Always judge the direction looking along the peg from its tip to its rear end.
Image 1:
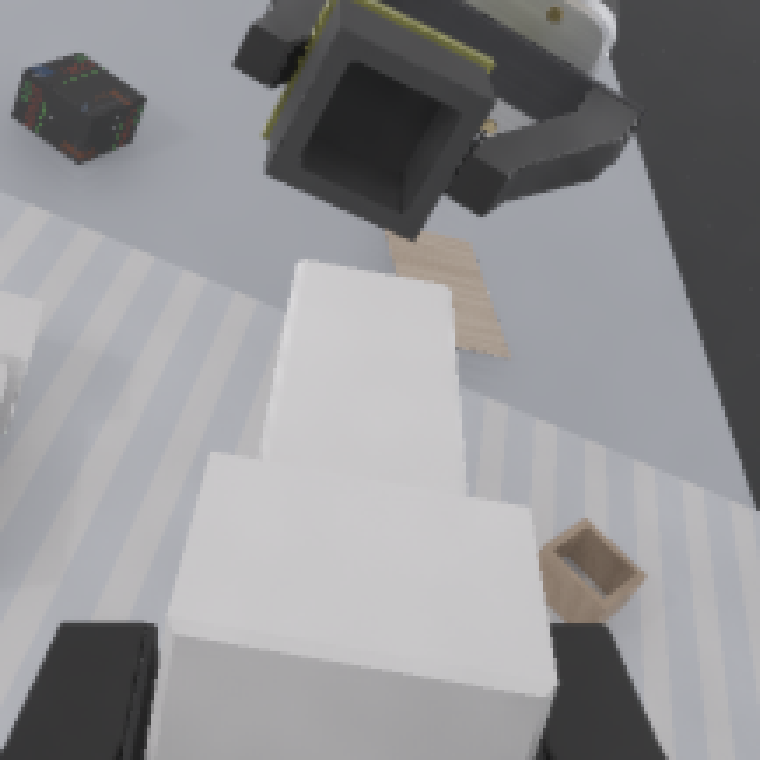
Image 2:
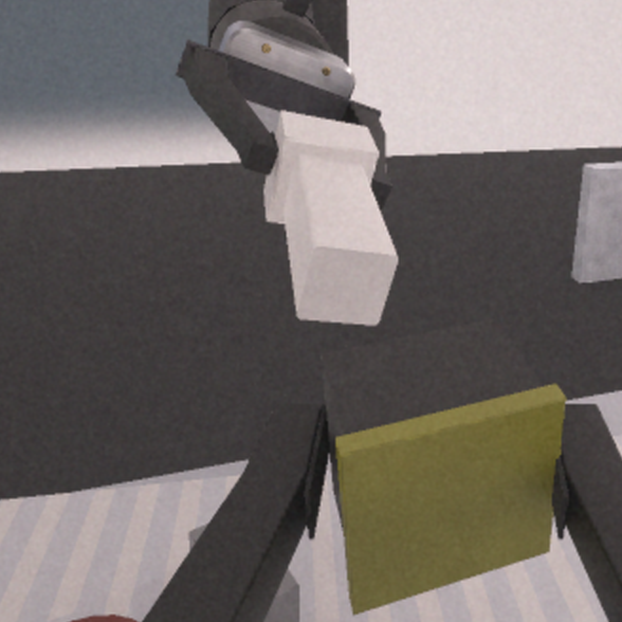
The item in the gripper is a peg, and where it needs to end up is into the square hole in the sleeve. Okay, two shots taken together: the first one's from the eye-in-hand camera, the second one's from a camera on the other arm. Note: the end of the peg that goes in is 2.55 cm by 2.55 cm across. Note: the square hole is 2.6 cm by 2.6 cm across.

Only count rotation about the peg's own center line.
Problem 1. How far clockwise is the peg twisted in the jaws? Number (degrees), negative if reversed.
-10

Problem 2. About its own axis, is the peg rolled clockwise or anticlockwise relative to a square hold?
anticlockwise
